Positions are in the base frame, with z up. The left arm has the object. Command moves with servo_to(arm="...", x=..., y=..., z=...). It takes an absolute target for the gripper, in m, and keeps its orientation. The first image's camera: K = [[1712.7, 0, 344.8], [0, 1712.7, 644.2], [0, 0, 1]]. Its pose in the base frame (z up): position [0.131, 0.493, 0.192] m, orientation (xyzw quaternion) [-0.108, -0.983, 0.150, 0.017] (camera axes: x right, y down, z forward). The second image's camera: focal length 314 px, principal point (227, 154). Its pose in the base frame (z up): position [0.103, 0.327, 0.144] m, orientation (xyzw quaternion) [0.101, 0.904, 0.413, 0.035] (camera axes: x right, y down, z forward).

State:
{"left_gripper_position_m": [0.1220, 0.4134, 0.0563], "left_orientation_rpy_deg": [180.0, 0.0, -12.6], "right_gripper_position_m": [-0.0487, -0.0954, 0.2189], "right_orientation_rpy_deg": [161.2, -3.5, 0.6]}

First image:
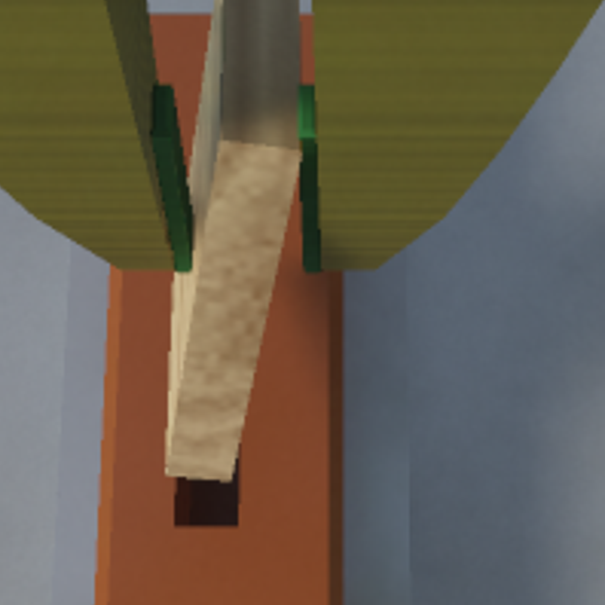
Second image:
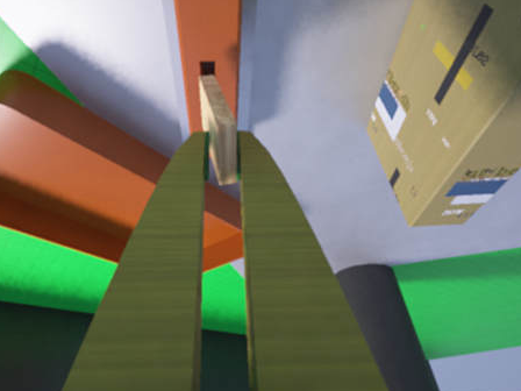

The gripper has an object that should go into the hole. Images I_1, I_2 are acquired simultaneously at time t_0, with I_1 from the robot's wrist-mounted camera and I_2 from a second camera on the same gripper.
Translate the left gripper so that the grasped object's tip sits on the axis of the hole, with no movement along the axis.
servo_to(arm="left", x=0.1218, y=0.4123, z=0.0563)
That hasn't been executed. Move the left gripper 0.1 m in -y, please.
servo_to(arm="left", x=0.1220, y=0.3134, z=0.0563)
